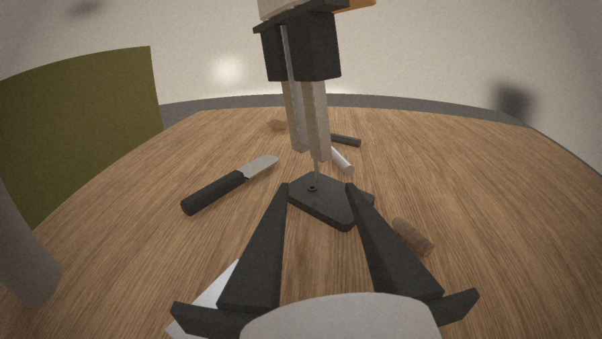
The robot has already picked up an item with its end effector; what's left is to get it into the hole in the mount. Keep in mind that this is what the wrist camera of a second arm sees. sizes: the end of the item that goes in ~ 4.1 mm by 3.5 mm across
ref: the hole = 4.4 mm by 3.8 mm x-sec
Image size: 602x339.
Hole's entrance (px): (312, 187)
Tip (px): (318, 182)
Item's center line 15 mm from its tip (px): (316, 167)
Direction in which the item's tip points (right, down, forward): [0.14, 0.87, 0.47]
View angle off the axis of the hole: 57°
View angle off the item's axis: 58°
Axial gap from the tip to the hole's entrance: 7.3 mm
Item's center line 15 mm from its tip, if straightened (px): (318, 166)

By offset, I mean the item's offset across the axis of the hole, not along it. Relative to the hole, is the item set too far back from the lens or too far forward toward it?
Too far forward toward the lens, 2.8 mm.

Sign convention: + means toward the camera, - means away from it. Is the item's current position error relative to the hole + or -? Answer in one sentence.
The error is +.

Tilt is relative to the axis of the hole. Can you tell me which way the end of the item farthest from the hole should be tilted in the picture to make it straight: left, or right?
Right
